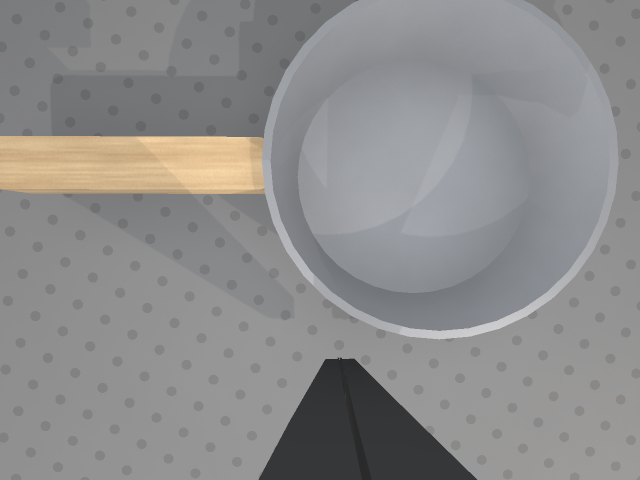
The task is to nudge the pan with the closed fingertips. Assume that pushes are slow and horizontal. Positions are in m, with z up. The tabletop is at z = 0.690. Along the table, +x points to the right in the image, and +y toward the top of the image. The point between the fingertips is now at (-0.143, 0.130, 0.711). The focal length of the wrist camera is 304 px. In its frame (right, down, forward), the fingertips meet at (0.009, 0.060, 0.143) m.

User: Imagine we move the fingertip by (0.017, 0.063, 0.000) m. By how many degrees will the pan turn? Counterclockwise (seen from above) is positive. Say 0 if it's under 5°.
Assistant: 0

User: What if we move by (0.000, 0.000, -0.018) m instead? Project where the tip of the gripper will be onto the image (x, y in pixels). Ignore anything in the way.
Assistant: (337, 353)
